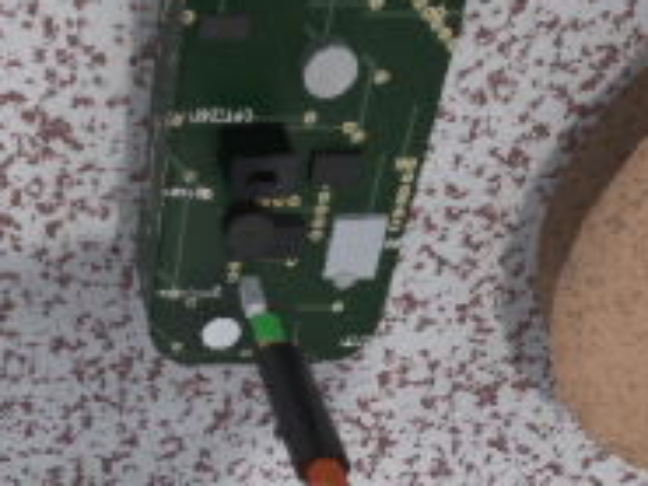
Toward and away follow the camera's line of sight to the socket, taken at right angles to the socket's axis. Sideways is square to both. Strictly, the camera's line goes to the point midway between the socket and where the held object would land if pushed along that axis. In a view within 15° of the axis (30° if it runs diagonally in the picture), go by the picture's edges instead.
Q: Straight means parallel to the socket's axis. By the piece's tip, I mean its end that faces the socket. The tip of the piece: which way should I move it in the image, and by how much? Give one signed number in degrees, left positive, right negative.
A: -2.5°

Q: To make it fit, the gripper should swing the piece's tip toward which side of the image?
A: Right

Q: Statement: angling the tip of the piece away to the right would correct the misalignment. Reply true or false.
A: true

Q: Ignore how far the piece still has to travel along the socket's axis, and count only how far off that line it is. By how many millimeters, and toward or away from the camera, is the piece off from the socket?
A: 17 mm away from the camera.

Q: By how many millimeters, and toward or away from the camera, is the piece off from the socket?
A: 17 mm away from the camera.

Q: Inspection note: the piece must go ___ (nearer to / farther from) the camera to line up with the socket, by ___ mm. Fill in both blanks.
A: Nearer to, 17 mm

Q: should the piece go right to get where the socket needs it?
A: yes

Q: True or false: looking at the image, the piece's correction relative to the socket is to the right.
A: True

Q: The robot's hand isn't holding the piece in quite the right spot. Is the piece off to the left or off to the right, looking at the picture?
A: It's off to the left.
